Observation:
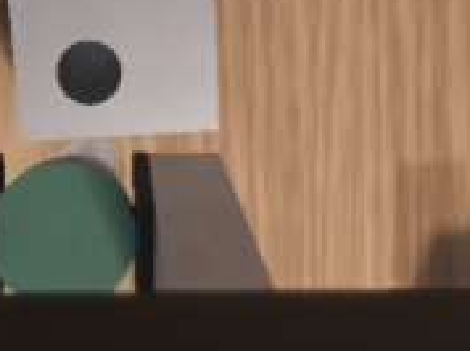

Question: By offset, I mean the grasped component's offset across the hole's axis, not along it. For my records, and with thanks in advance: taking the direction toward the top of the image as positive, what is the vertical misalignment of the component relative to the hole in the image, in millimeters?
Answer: -13.7 mm
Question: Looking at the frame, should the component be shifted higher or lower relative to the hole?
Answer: Higher
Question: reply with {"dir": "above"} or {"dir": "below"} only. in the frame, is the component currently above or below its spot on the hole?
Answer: {"dir": "below"}
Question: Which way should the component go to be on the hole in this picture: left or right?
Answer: left
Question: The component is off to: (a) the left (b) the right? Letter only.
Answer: b
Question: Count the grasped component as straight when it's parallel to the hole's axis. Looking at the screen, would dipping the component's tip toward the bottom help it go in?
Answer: No
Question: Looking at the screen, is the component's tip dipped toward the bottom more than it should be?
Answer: Yes
